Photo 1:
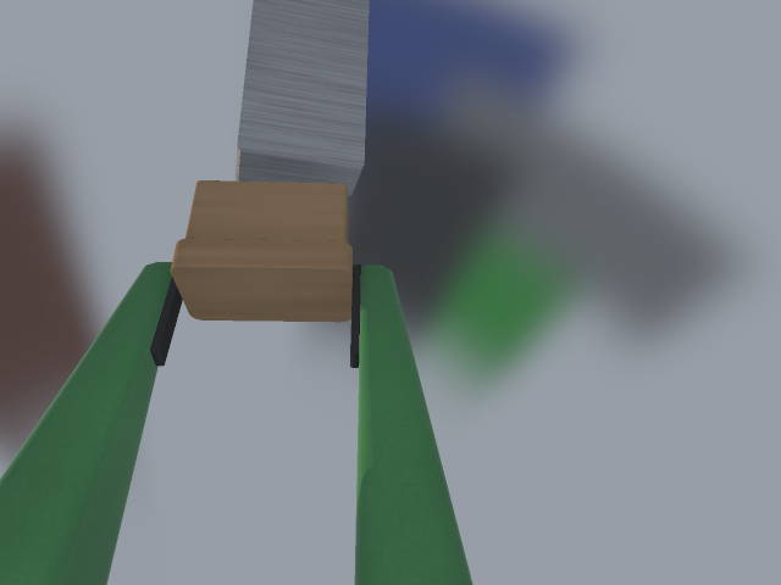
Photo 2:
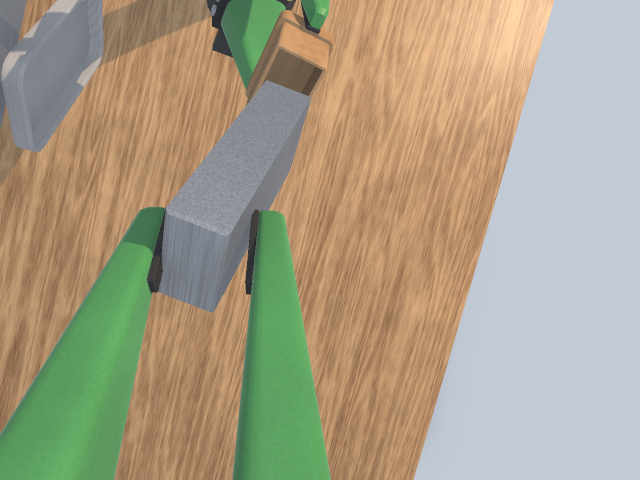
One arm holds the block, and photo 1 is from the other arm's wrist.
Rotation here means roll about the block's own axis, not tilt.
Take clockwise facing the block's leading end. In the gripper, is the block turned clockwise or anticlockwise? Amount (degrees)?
13° anticlockwise

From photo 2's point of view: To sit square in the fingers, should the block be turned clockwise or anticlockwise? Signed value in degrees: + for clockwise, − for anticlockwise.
-13

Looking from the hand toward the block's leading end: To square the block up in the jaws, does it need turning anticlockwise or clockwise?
Anticlockwise

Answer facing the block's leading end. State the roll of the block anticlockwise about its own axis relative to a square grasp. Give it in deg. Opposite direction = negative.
+13
